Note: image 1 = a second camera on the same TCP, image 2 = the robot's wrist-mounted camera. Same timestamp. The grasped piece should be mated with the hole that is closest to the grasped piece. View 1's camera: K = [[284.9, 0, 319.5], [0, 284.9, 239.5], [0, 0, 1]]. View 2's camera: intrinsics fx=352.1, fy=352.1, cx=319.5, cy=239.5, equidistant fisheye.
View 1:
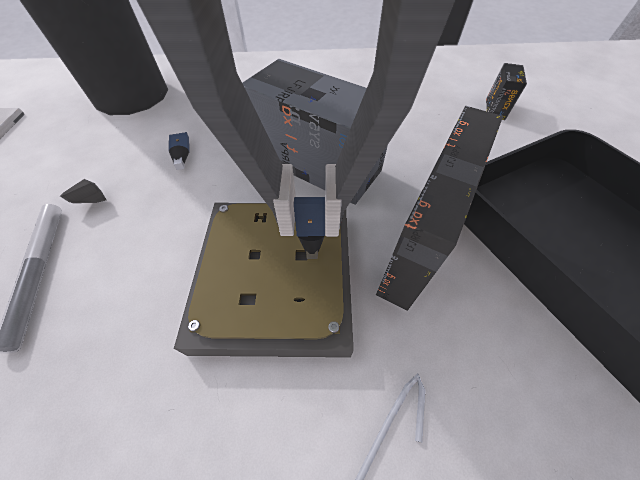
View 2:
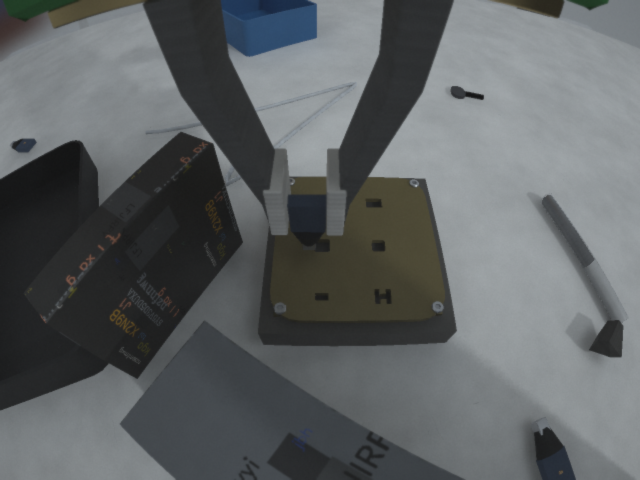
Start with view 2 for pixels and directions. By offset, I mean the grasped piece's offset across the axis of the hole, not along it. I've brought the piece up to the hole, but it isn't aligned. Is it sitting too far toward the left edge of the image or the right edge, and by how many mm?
The left edge, 6.7 mm
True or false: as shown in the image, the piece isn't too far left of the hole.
False
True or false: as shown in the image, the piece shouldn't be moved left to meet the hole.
True
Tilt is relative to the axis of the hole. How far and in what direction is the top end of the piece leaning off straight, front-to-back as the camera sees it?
10° toward the camera
